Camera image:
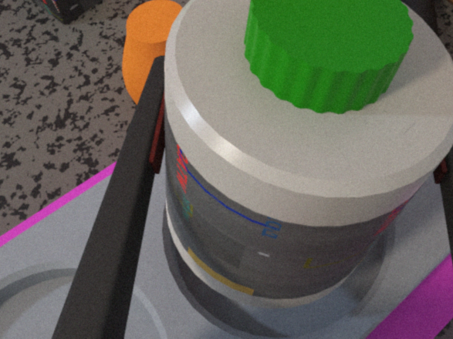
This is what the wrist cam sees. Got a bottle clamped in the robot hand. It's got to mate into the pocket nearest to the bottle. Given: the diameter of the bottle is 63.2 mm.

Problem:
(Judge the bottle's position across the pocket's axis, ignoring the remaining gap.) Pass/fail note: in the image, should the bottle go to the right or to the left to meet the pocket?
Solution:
To the right
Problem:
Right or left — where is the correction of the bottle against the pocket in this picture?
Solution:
Right
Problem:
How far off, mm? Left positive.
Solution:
2.4 mm
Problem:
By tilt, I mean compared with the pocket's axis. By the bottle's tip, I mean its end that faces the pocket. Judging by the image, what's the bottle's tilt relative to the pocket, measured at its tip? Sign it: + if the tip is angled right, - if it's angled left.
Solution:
-11°
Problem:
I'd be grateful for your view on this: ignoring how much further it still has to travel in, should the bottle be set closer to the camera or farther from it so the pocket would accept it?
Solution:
farther
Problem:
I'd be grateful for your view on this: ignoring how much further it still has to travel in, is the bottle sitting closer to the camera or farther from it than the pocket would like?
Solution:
closer
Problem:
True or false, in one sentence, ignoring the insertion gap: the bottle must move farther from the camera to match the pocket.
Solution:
True, it must move farther from the camera.
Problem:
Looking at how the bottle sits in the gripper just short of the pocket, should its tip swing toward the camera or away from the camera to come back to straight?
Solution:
Its tip should swing 3° away from the camera.
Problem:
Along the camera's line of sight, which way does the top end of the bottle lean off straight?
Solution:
Away from the camera
